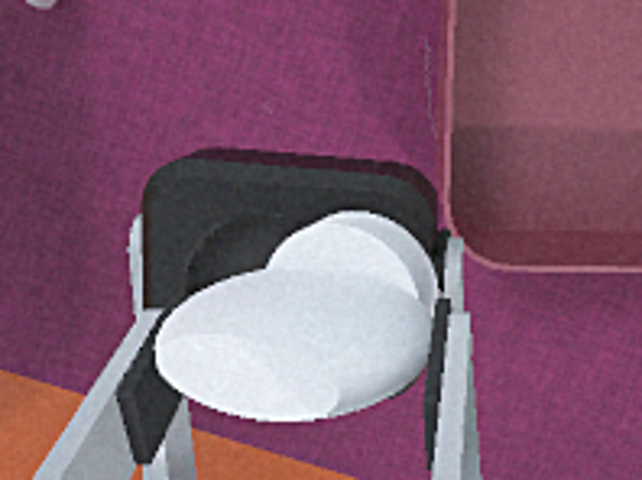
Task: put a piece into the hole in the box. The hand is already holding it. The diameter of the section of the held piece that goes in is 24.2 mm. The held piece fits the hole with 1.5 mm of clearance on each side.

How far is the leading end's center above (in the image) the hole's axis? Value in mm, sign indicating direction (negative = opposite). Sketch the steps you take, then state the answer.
Leading end at [365, 288], hole at [265, 296]
Gap along the axis ≈ 12.3 mm
Pushed straight in, it lands at [376, 266]
Its miss has a component of 31.1 px toward the top of the picture
Scale that way ≈ 5.86 px/mm
Offset = 31.1 / 5.86 = 5.3 mm
Answer: 5.3
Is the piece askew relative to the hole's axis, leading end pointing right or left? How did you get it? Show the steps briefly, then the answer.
Leading end at [365, 288]
30 mm back along its center line: [266, 361]
If it were straight, that would be at [325, 364]
The difference has a component of 60.7 px left
At about 8.42 px/mm, that's 60.7 / 8.42 = 7.2 mm
Its rear end leans asin(7.2 / 30) = 14° that way, so its leading end points right
Answer: Right
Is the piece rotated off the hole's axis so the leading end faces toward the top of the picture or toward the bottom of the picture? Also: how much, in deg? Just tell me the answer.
0°
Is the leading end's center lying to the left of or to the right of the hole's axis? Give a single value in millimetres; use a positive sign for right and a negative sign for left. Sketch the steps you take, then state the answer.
Leading end at [365, 288], hole at [265, 296]
Gap along the axis ≈ 12.3 mm
Pushed straight in, it lands at [376, 266]
Its miss has a component of 112.3 px right
Scale that way ≈ 6.07 px/mm
Offset = 112.3 / 6.07 = 18.5 mm
Answer: 18.5
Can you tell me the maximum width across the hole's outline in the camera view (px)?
167
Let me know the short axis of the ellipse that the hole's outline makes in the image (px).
153
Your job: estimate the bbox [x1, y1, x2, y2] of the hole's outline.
[184, 216, 347, 373]
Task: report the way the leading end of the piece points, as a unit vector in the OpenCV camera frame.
[0.27, -0.25, 0.93]
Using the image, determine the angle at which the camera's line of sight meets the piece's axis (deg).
29
